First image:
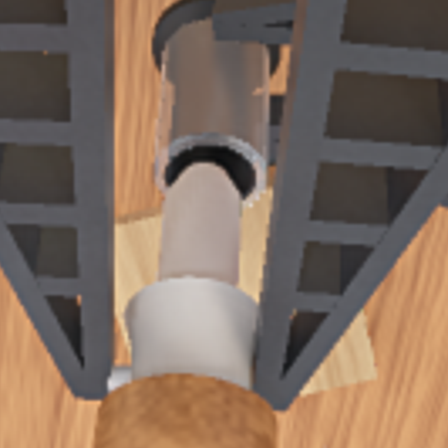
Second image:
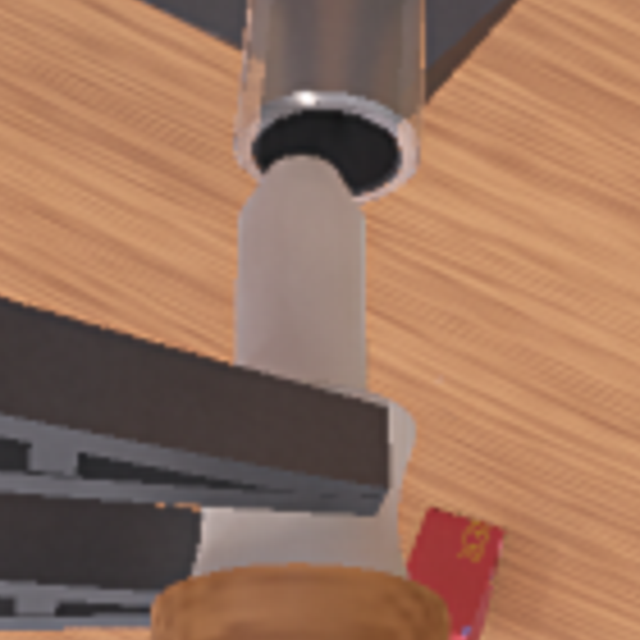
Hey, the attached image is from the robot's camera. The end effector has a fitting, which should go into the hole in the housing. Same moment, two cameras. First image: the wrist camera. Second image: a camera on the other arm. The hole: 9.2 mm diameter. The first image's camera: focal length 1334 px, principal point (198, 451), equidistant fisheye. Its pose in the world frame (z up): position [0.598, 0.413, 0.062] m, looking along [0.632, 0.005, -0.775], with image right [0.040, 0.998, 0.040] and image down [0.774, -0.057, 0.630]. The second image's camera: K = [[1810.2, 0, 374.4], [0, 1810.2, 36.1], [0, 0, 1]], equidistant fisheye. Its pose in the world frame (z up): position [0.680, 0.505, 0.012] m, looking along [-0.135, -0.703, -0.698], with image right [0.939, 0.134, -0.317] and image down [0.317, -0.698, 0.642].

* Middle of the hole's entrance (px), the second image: (327, 155)
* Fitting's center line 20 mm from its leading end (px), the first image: (193, 333)
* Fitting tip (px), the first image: (205, 177)
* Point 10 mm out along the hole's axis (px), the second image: (318, 285)
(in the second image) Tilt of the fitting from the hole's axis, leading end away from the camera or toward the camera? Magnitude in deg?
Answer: 1 deg toward
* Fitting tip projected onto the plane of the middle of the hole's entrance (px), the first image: (205, 167)
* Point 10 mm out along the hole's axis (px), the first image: (206, 247)
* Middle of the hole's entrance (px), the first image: (210, 177)
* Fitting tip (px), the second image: (302, 176)
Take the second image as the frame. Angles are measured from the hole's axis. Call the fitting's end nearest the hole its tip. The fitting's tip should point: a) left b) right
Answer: b
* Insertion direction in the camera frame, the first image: [0.04, -0.83, 0.55]
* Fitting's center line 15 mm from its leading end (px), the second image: (300, 381)
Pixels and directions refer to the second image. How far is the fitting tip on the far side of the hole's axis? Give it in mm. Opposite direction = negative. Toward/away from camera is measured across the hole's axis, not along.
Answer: +0.4
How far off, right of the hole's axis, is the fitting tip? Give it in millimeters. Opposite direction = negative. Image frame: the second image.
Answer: -1.5
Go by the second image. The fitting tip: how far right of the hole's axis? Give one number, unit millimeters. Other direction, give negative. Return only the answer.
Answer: -1.5
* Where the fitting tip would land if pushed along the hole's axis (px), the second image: (303, 157)
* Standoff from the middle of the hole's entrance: 1.5 mm
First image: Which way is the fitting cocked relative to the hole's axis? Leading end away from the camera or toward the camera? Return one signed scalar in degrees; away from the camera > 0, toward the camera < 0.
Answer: -3
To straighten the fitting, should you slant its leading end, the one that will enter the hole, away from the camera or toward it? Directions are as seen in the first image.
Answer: away
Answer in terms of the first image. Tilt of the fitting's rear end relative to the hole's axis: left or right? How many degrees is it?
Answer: 1 deg left
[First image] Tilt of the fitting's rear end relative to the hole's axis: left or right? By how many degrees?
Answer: 1 deg left
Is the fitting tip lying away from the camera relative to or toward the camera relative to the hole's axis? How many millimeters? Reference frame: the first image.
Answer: 1.5 mm toward
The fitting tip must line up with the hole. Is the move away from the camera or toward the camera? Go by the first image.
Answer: Away
